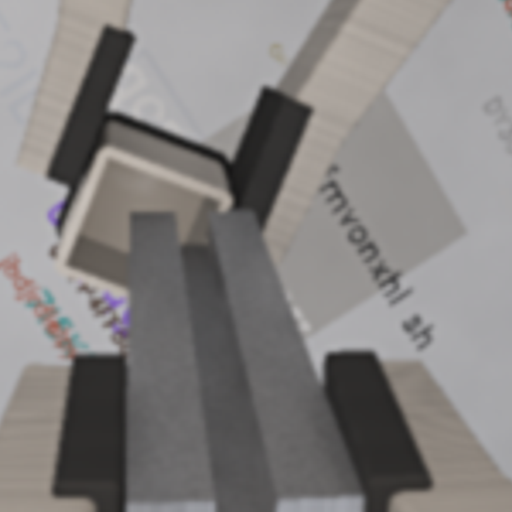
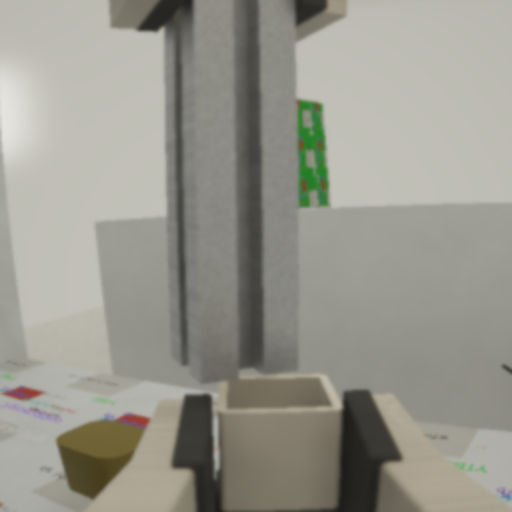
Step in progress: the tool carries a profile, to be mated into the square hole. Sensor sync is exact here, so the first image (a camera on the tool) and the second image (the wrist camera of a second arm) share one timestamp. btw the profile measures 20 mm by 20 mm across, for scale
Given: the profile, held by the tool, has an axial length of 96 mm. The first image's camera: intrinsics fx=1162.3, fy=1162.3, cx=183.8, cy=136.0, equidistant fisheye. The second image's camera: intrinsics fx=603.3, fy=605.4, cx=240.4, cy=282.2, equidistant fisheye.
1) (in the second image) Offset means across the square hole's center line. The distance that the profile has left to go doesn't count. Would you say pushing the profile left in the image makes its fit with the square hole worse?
Yes
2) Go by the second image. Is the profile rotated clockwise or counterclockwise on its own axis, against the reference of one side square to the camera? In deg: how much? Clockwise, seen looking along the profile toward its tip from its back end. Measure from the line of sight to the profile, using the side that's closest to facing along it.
counterclockwise, 21°
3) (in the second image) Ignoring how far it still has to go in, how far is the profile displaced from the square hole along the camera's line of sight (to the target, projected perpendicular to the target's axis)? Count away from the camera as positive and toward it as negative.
+0.9 mm
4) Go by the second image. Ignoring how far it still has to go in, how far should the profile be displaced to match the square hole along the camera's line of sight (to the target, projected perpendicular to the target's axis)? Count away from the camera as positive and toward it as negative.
-0.9 mm
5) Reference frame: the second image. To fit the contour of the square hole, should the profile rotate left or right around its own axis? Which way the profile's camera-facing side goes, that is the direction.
left
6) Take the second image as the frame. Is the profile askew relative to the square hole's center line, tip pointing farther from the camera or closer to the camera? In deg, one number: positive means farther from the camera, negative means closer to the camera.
1
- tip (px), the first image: [191, 270]
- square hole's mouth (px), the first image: [142, 233]
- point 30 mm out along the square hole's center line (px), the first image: [142, 295]
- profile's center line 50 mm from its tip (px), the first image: [210, 392]
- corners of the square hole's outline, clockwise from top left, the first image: [108, 157], [221, 201], [175, 307], [64, 265]
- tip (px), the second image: [232, 363]
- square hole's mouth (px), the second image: [276, 392]
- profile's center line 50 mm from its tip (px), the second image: [227, 113]
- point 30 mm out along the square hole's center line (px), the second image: [276, 244]
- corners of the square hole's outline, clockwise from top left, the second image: [227, 378], [319, 376], [333, 406], [226, 409]
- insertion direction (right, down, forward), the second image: [0.02, 0.99, 0.13]
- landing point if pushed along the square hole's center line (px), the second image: [232, 391]
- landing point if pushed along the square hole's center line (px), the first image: [189, 258]
